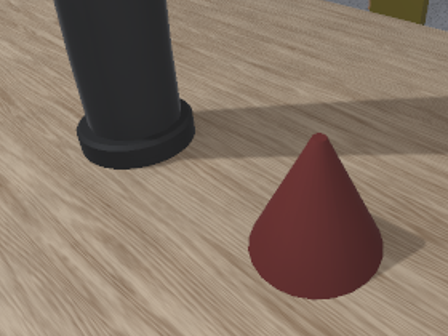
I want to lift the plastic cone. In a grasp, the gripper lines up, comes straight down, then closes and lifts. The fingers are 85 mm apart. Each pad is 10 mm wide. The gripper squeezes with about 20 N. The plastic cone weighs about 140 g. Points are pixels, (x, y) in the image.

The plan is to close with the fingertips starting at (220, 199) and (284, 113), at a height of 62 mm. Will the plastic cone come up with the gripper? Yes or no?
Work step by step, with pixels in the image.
Way in: clear.
Between the pads: nothing. They close 19 mm to the side of it.
Answer: No
